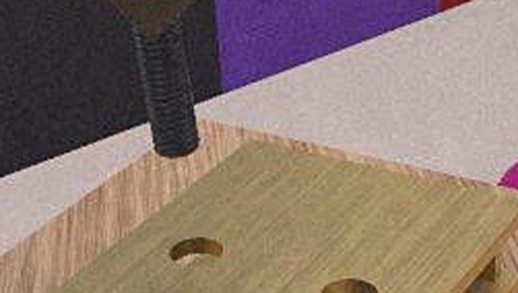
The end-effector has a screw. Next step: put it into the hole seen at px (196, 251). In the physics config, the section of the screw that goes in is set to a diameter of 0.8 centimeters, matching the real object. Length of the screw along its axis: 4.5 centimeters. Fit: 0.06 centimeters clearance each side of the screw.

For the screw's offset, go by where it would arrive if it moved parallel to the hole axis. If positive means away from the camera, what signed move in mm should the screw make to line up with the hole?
-10.4 mm
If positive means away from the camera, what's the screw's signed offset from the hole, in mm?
+10.4 mm
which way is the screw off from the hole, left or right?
left
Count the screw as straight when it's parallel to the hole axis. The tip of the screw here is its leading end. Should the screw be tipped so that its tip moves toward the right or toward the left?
Its tip should move toward the left.
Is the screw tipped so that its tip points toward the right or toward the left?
Its tip points toward the right.
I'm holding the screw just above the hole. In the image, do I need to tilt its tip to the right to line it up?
No
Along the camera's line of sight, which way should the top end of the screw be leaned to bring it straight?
Away from the camera
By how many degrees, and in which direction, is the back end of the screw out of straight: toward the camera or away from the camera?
5°, toward the camera
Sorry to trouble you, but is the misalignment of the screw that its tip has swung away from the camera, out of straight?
Yes
